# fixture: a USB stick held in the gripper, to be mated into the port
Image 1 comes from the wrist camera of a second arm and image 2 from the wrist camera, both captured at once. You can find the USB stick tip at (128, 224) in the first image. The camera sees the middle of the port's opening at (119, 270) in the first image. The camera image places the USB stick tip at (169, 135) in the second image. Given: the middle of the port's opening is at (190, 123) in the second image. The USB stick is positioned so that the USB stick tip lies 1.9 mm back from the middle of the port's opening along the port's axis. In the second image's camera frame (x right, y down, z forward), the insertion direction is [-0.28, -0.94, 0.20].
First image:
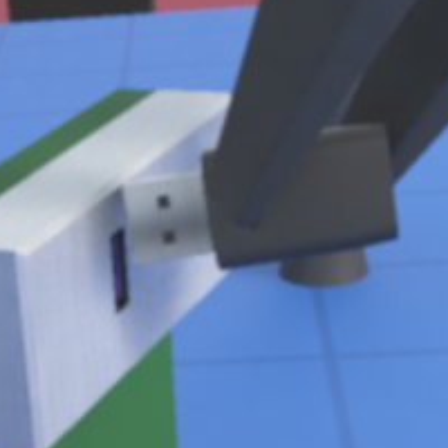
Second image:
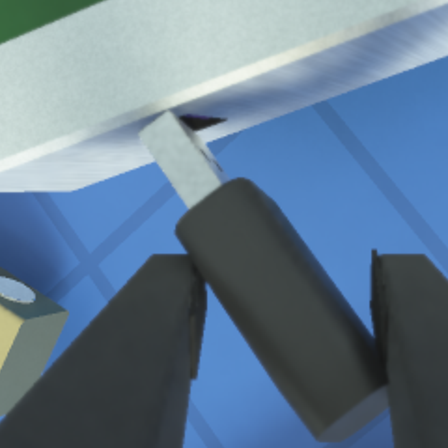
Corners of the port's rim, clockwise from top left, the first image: (109, 236), (124, 224), (129, 303), (115, 316)
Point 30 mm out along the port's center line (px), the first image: (311, 288)
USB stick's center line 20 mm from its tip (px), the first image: (263, 202)
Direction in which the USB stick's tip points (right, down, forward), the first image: [-0.98, 0.14, 0.15]
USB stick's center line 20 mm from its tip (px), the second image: (264, 271)
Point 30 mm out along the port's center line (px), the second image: (258, 363)
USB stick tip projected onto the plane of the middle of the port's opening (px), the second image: (165, 119)
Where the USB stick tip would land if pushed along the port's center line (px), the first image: (117, 223)

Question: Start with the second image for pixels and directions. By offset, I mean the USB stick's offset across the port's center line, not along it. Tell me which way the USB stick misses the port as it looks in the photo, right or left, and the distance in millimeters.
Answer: Left, 3 millimeters

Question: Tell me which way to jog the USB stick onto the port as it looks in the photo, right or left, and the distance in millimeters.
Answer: Right, 3 millimeters

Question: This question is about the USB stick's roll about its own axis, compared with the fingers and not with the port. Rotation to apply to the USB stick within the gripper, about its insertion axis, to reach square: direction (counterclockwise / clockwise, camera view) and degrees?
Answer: clockwise, 16°

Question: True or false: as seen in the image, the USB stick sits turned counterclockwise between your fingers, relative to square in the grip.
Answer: True

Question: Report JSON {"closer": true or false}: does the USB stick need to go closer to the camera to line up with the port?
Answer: {"closer": false}

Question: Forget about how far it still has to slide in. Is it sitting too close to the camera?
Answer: Yes

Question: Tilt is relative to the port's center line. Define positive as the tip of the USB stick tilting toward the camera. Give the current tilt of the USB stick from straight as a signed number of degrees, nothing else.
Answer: -16

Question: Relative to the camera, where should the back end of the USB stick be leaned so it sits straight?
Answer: Away from the camera

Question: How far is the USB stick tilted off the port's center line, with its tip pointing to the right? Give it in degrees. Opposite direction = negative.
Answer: -18

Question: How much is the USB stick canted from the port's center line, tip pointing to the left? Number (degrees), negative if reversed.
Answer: 18

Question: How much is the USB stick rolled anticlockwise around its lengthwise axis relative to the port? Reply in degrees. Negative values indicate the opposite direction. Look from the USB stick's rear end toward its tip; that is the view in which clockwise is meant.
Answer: -12

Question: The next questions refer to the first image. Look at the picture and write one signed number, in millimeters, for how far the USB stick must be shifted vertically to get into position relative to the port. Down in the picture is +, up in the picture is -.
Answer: +7 mm

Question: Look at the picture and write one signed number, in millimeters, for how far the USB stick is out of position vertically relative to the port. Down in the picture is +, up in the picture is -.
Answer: -7 mm

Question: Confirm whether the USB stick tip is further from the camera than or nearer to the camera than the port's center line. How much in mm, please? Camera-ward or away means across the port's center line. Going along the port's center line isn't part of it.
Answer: 3 mm nearer

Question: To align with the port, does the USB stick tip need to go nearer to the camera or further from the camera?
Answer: Further
